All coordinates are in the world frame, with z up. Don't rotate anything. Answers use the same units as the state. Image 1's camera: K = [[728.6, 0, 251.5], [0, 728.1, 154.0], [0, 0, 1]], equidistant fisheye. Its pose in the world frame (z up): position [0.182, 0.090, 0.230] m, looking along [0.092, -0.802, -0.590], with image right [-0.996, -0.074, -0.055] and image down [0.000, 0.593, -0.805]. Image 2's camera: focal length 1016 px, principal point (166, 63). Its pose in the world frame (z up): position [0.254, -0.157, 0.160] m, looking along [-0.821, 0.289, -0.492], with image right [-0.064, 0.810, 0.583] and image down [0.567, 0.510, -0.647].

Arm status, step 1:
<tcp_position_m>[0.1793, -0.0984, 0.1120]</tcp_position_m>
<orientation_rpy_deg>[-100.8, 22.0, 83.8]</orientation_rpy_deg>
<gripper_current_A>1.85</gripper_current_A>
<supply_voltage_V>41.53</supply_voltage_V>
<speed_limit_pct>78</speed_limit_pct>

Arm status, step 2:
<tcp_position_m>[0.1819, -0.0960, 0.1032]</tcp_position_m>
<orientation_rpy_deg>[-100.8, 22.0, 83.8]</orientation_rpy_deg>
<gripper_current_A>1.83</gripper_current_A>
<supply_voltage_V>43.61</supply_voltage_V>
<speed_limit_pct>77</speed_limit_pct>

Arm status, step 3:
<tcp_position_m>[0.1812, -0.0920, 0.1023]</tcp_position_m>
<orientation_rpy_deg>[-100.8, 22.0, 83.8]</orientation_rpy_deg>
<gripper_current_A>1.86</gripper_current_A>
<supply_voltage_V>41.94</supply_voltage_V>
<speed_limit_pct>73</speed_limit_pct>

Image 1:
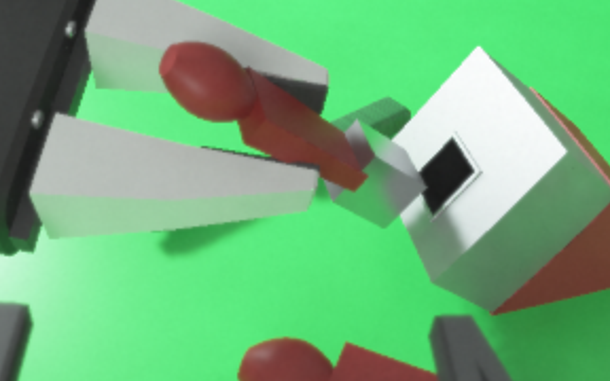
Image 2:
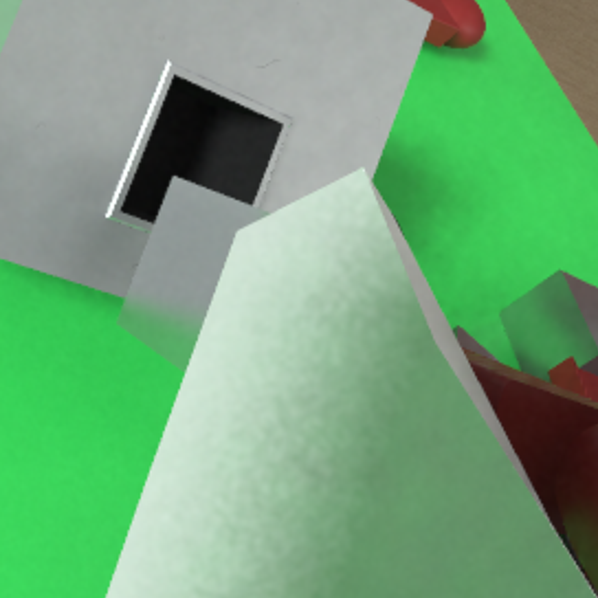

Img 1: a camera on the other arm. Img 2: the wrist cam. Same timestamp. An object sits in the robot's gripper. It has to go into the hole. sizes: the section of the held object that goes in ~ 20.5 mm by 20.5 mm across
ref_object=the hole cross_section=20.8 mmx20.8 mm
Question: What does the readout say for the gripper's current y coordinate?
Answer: -0.0920
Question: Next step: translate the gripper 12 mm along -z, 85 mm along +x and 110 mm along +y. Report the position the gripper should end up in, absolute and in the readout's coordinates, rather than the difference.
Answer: [0.2662, 0.0180, 0.0903]
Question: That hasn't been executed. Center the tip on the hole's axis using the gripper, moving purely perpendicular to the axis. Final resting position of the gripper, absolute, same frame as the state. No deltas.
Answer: [0.1727, -0.0935, 0.1124]
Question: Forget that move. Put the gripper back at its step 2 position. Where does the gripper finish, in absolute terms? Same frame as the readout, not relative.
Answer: [0.1819, -0.0960, 0.1032]
